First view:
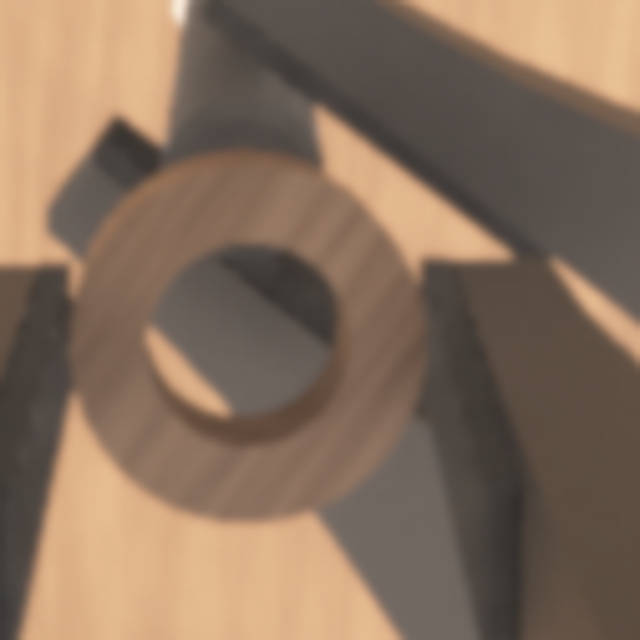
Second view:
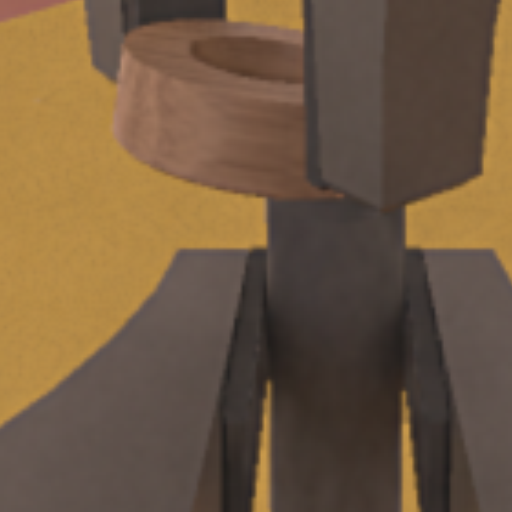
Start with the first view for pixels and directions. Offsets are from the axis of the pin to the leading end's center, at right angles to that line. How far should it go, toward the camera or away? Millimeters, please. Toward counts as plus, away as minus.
+7.9 mm
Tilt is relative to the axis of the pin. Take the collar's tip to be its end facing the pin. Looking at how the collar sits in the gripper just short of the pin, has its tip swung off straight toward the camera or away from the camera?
Its tip has swung 9° away from the camera.
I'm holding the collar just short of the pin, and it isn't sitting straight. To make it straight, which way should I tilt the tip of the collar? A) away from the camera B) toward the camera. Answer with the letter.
B
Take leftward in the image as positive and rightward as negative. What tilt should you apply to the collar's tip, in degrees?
-4°
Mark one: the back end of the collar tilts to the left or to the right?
right
